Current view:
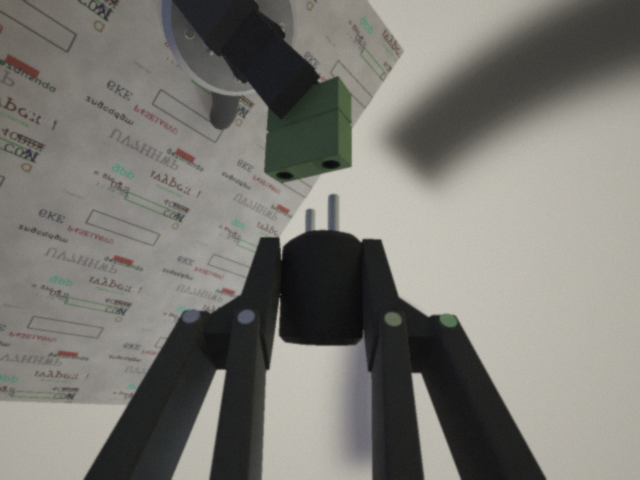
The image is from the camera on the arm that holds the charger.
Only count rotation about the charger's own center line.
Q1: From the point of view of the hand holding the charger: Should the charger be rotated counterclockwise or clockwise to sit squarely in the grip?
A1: Counterclockwise
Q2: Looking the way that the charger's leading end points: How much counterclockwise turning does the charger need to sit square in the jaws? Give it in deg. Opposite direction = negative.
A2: 28
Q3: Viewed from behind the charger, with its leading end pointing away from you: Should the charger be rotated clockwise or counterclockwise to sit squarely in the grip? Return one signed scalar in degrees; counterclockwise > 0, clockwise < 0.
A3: 28
